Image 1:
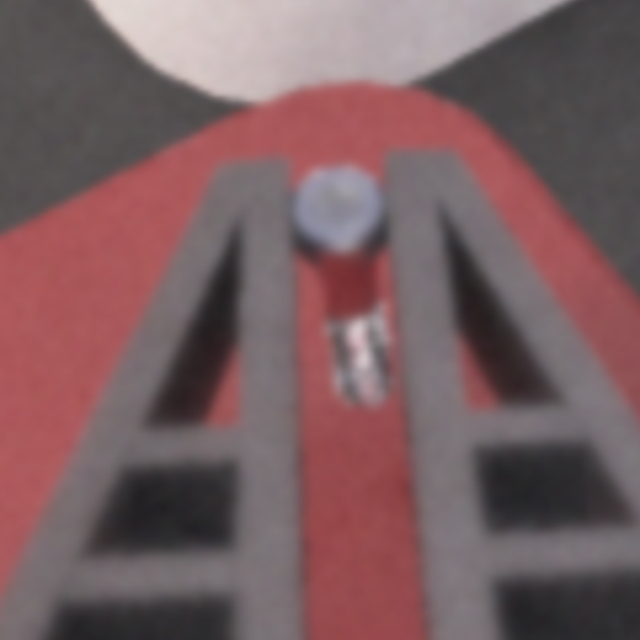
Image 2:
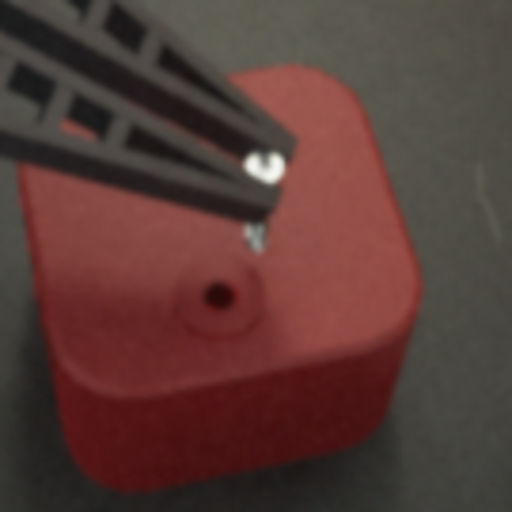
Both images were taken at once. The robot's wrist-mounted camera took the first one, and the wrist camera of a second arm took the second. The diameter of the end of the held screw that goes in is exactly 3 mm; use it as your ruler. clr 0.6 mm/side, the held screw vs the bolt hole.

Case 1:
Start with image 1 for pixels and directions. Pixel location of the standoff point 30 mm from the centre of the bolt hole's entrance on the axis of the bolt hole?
(540, 104)
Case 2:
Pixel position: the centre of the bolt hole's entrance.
(520, 445)
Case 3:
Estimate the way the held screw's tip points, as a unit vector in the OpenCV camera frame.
[0.10, 0.61, 0.79]
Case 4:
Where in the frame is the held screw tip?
(365, 383)
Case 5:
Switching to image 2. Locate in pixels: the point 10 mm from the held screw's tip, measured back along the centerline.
(261, 197)
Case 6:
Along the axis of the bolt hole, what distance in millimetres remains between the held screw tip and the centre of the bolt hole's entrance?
2.4 mm
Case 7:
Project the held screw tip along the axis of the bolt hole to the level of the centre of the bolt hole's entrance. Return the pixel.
(255, 250)
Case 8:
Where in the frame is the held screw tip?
(256, 241)
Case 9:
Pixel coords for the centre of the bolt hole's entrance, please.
(219, 293)
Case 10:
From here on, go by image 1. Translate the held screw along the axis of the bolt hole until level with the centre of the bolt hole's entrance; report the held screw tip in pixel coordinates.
(366, 405)
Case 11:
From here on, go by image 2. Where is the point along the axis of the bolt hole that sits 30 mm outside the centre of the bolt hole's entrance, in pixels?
(227, 166)
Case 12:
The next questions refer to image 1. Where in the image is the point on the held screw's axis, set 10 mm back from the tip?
(349, 282)
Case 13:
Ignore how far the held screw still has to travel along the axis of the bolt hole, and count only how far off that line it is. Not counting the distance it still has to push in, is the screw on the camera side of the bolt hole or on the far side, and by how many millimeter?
On the far side, 2.2 mm.
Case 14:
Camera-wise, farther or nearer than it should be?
Farther
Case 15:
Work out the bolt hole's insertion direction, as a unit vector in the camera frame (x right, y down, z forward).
[0.05, 0.61, 0.79]
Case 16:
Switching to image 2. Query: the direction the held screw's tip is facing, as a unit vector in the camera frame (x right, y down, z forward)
[-0.03, 0.53, 0.85]
